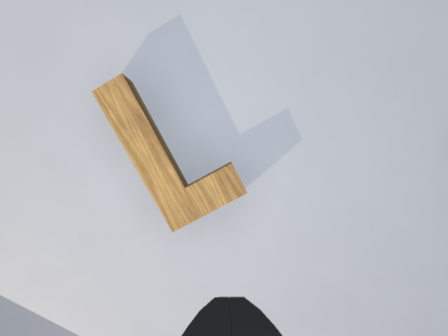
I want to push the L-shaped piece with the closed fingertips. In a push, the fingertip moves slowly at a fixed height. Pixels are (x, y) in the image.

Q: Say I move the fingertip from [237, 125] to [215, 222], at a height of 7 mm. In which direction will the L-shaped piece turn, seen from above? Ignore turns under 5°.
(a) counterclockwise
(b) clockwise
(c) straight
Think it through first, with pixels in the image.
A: In the image, it goes mostly down.
The center of mass is at [169, 165].
The push's line passes right of the center of mass.
Pushing down, right of the center of mass, turns it clockwise.
Answer: b
